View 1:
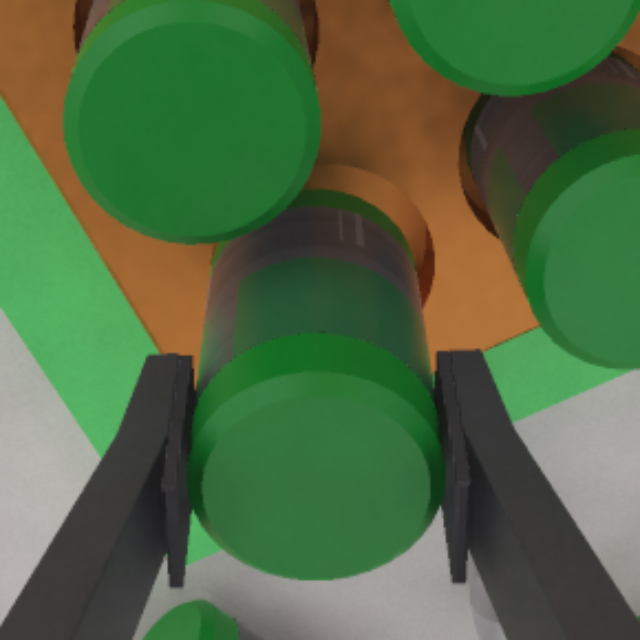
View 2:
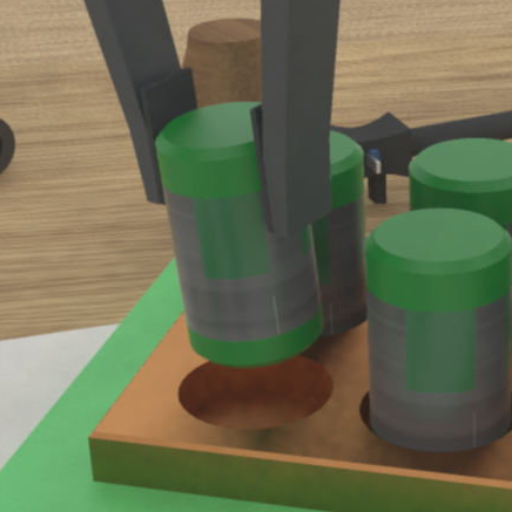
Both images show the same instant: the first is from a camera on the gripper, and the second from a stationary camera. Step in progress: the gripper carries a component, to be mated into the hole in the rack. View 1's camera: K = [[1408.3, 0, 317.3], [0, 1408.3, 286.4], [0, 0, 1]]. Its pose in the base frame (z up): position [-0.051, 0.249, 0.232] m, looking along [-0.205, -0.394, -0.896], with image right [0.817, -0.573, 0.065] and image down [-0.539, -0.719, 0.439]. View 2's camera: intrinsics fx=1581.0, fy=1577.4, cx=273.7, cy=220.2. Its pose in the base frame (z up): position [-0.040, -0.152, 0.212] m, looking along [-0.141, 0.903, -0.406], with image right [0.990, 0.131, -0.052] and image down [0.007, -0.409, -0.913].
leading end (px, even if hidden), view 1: (313, 275)
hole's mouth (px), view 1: (323, 269)
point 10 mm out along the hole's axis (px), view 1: (327, 296)
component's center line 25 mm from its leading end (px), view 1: (314, 363)
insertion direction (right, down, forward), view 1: [-0.07, -0.44, 0.90]
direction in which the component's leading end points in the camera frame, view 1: [-0.01, -0.49, 0.87]
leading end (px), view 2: (257, 338)
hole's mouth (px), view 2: (255, 388)
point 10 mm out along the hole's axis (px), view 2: (253, 350)
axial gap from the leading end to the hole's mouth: 10.7 mm
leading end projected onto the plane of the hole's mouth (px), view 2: (260, 378)
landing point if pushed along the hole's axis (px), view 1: (309, 246)
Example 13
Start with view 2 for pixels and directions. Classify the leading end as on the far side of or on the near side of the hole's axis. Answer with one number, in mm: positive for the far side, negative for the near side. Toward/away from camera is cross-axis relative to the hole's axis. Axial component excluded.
4.5
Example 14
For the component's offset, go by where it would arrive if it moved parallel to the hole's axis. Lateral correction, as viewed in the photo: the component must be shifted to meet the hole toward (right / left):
Left
